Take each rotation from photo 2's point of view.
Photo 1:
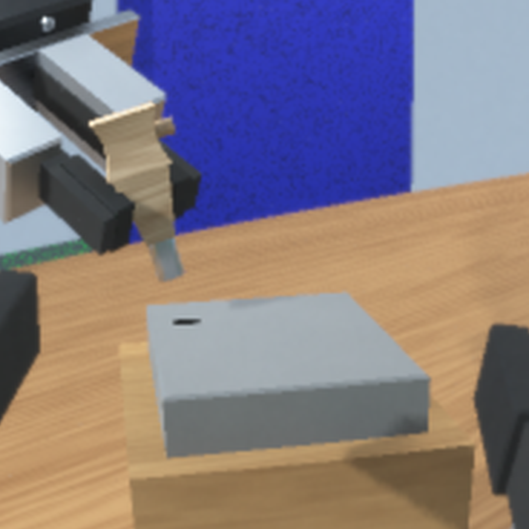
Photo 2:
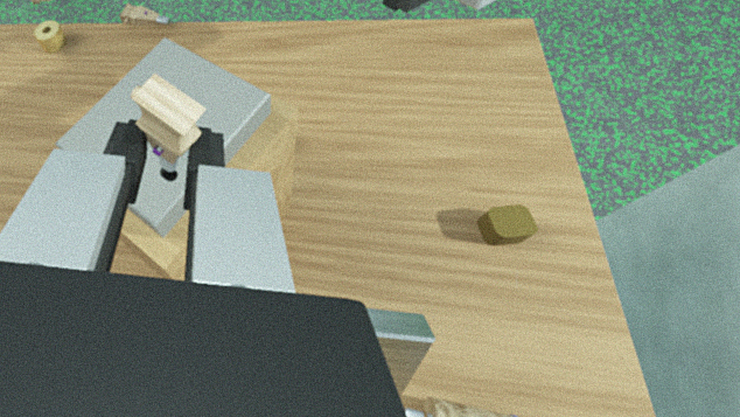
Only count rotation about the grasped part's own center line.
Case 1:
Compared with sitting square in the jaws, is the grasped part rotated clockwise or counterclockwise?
clockwise
